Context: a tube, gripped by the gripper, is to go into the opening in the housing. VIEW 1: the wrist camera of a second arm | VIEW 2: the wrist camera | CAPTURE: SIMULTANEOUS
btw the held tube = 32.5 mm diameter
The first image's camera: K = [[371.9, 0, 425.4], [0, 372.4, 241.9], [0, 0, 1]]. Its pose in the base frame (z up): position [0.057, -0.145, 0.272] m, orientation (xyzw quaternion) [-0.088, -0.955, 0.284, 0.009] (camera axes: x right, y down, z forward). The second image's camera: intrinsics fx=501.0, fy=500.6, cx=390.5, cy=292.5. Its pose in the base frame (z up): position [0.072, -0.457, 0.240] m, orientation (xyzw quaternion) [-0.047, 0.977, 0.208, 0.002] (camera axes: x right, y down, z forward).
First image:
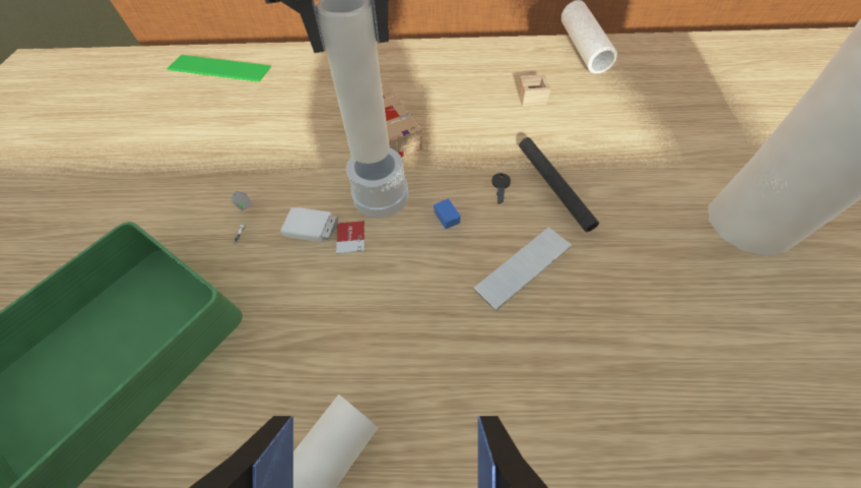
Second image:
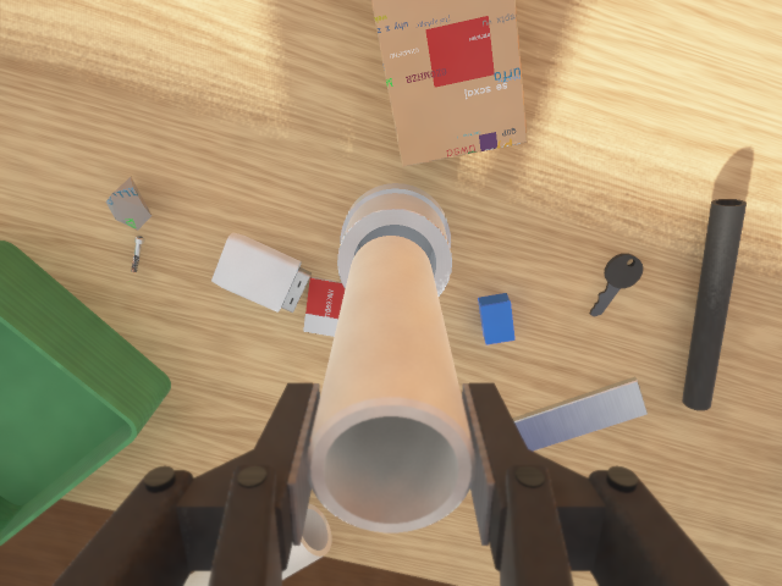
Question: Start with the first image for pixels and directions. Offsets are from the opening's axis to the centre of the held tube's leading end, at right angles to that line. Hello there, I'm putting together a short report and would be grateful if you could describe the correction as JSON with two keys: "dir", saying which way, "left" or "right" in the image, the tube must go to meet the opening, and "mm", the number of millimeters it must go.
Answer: {"dir": "right", "mm": 1.2}
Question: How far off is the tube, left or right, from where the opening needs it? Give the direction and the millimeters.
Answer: 1.2 mm left
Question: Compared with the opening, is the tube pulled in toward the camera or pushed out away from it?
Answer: Pushed out
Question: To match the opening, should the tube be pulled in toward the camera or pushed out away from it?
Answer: Pulled in
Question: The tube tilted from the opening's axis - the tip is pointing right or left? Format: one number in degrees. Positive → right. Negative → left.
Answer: -1
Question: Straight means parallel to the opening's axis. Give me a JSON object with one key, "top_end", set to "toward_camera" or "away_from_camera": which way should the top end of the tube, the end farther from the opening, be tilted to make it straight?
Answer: {"top_end": "toward_camera"}
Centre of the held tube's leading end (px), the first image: x=370, y=149
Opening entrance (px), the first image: x=374, y=165
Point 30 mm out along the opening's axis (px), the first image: x=369, y=138
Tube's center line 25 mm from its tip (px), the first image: x=365, y=124
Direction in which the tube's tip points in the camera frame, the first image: [0.02, 0.58, 0.81]
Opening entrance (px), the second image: x=394, y=265
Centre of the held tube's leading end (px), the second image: x=390, y=275
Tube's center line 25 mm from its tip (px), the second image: x=390, y=299
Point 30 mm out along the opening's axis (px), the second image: x=393, y=293
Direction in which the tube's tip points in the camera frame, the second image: [0.00, -0.37, 0.93]
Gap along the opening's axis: 16.2 mm
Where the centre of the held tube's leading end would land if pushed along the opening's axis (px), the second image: x=391, y=261
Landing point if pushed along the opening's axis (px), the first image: x=372, y=164
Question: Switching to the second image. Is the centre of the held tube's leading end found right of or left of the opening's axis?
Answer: Left
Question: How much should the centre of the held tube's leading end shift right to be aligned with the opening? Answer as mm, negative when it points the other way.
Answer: 1.2
